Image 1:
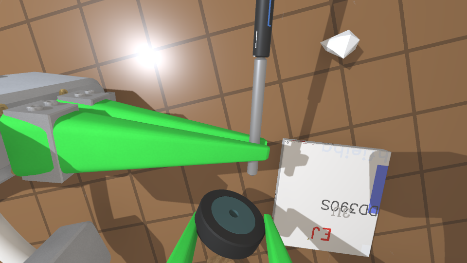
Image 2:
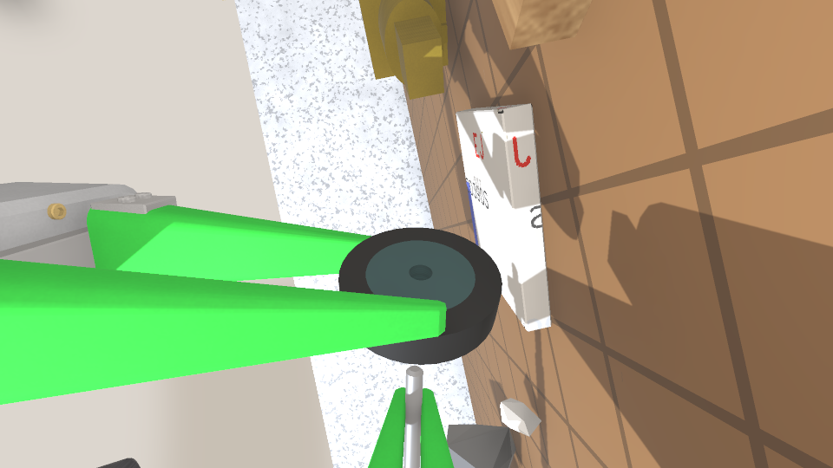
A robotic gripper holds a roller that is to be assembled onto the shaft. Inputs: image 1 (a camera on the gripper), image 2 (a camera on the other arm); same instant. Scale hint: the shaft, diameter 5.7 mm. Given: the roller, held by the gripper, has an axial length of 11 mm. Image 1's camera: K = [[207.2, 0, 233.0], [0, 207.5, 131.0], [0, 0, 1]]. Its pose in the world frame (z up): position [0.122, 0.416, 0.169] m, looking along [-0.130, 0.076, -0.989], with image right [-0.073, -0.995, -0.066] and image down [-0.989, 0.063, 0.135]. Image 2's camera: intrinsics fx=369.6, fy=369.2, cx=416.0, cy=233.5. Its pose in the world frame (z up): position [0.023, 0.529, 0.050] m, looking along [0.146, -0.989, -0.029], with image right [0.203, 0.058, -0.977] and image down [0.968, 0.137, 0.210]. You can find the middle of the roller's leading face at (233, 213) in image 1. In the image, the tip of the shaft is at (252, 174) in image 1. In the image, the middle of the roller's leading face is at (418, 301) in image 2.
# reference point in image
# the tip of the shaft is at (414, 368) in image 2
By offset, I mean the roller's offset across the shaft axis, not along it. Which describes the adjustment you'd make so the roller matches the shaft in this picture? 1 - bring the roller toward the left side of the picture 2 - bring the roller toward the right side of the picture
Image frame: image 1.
2

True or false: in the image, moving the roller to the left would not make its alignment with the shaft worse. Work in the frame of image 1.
False

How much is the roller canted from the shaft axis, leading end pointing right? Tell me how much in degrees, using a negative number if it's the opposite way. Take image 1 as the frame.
20

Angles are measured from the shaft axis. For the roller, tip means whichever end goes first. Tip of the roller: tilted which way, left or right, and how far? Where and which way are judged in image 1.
20° to the right
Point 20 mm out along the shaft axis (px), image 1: (249, 203)
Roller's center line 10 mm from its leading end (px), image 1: (227, 224)
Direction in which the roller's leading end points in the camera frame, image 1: [0.38, -0.86, -0.34]
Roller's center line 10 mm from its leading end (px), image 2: (420, 274)
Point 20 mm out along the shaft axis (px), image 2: (416, 312)
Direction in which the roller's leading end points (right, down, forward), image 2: [-0.04, 0.82, 0.57]
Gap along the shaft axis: 28 mm
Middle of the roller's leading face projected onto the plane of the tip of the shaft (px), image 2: (416, 387)
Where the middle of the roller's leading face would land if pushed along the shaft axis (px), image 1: (235, 173)

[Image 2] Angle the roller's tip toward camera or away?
toward

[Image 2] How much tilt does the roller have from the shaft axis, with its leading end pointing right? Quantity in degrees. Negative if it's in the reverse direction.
-1

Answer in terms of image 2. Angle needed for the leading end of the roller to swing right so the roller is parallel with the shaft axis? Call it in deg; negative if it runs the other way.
1
